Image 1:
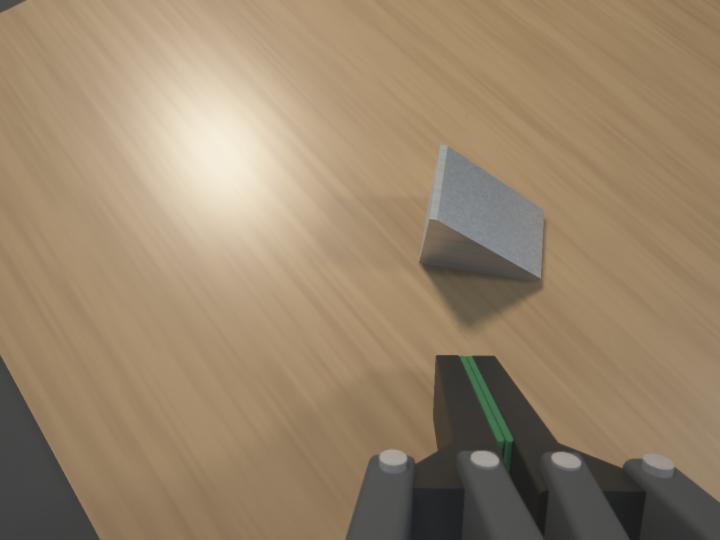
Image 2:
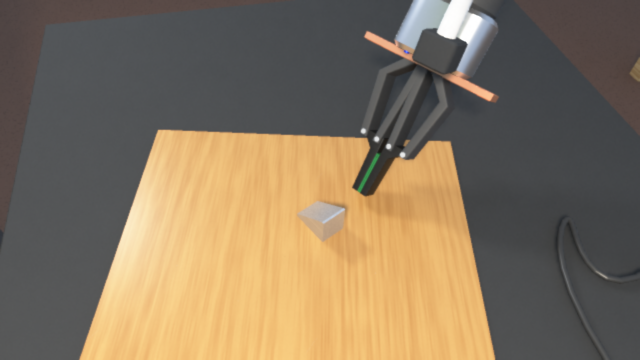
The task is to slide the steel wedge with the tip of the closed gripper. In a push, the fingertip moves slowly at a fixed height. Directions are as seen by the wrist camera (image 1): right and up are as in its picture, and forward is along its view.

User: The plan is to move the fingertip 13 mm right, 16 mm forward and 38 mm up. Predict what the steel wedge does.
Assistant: It slides, and turns counterclockwise by about 15° (seen from above).

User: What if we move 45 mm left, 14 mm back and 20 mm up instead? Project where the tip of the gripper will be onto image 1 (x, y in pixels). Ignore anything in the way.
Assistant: (287, 319)

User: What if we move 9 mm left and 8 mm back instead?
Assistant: (435, 395)
